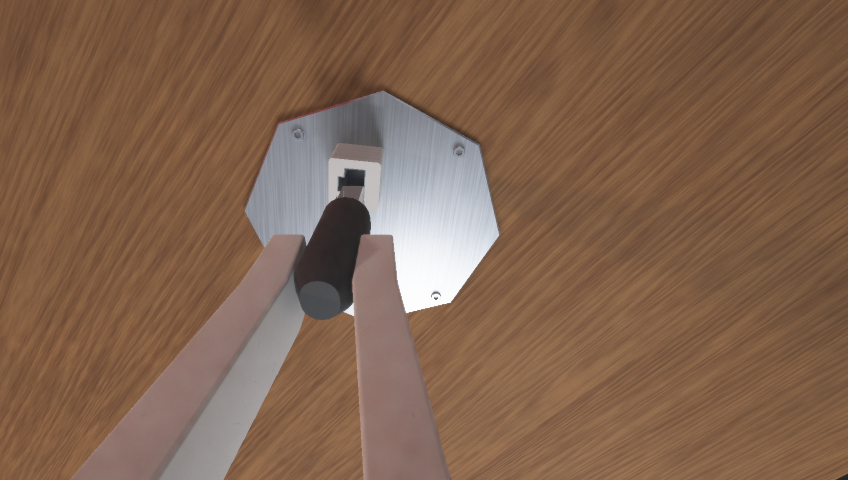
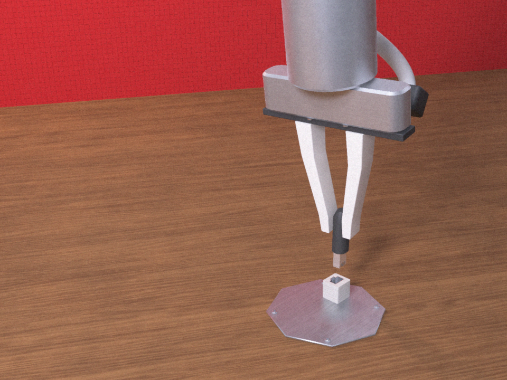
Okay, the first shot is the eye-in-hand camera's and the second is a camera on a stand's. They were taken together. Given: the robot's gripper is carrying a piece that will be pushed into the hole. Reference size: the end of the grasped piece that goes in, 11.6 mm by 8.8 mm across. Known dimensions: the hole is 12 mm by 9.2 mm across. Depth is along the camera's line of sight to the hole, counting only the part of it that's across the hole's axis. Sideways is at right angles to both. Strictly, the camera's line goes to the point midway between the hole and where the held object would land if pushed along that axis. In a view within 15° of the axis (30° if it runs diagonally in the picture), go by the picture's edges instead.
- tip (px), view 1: (354, 202)
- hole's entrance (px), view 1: (354, 185)
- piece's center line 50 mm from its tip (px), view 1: (324, 287)
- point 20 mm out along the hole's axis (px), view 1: (346, 209)
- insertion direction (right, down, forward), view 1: [-0.01, -0.49, 0.87]
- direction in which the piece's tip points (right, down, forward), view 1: [-0.01, -0.46, 0.89]
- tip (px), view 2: (339, 265)
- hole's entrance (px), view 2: (336, 280)
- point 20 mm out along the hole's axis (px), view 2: (337, 261)
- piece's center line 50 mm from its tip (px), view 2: (341, 215)
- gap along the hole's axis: 16.2 mm
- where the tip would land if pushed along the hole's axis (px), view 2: (339, 280)
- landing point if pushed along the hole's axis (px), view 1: (360, 183)
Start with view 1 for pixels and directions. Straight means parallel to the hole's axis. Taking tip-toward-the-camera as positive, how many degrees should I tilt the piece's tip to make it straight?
2 degrees
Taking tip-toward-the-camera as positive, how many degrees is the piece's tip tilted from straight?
-2 degrees
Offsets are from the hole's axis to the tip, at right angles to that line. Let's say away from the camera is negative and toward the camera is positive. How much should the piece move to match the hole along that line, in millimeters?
-1.4 mm
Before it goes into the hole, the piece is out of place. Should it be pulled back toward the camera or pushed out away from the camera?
Pushed out
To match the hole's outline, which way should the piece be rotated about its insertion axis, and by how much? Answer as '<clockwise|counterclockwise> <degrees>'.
clockwise 7
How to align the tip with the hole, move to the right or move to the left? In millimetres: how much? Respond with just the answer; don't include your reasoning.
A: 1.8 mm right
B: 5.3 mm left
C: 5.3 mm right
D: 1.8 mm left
D
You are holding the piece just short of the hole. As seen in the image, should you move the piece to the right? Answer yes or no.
No
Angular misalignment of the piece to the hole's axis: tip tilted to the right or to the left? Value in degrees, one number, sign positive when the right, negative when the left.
1
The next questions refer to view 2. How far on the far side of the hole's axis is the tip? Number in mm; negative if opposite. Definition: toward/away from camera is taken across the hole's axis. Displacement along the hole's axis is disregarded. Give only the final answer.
-0.5
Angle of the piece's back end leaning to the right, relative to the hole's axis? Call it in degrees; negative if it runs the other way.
1
